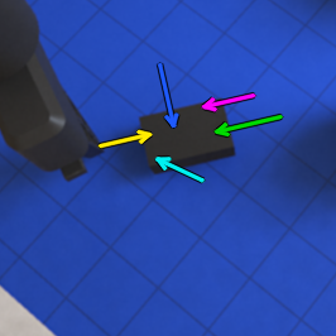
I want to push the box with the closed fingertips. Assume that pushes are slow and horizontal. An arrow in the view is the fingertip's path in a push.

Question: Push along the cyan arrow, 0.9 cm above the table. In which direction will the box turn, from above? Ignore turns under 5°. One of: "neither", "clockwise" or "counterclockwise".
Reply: clockwise
